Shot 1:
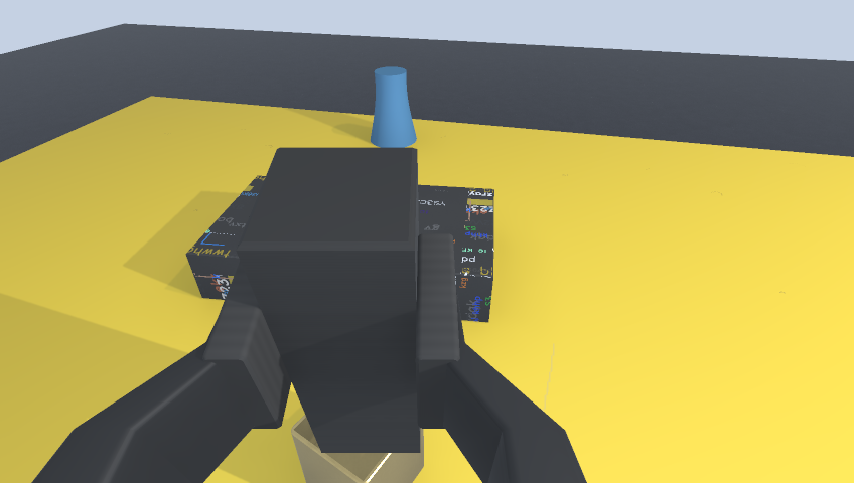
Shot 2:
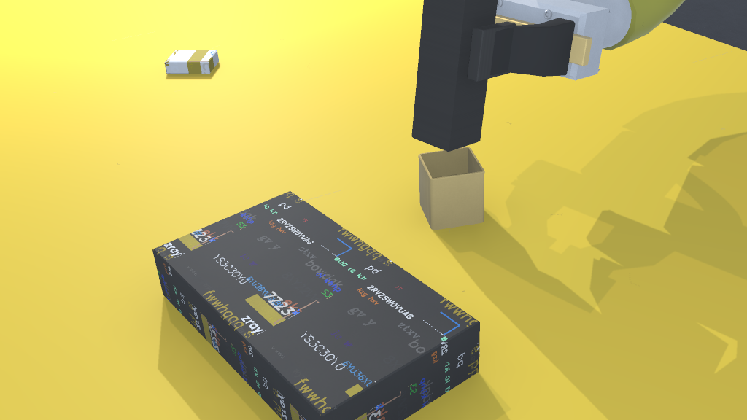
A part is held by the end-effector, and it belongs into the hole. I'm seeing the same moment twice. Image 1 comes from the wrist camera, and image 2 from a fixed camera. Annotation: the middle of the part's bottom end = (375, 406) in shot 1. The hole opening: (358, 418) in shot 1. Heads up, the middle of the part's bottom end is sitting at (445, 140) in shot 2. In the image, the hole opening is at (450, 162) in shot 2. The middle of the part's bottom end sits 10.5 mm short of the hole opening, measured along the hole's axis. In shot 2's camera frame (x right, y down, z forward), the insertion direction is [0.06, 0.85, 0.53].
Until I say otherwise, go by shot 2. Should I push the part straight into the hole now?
No. Tilt the part's tail end 6 degrees to the left and 8 degrees nearer to the camera, pivoting on its bottom. Twist it 34 degrees clockwise, as seen from its tail end. Shift the part 3 mm to the right and 6 mm nearer to the camera. Then slide it straight in.
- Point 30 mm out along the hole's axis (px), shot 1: (348, 354)
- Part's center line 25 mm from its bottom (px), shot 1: (367, 362)
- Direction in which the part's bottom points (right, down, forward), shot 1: [0.00, 0.71, 0.71]
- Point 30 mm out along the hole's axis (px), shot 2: (450, 113)
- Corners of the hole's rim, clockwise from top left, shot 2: (420, 154), (468, 147), (482, 171), (432, 178)
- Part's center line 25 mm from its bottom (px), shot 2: (450, 97)
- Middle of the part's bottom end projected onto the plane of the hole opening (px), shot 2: (446, 156)
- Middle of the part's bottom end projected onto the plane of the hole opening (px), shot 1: (377, 427)
